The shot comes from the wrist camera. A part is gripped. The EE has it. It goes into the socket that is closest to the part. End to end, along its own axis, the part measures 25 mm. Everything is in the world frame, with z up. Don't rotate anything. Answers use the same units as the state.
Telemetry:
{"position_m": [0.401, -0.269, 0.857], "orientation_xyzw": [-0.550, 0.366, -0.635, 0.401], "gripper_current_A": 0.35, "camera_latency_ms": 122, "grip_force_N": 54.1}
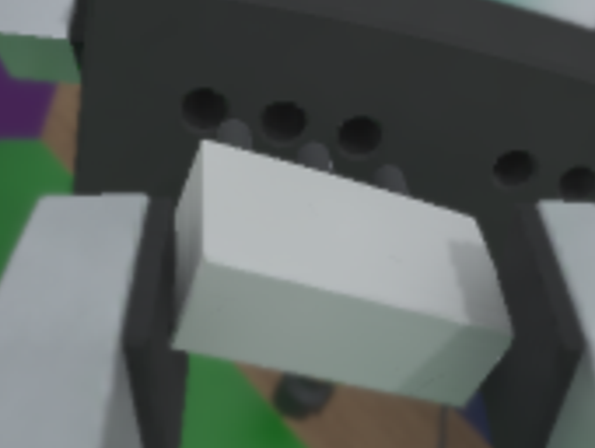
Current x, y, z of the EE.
[0.401, -0.269, 0.857]
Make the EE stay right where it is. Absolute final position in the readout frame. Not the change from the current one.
[0.401, -0.269, 0.857]
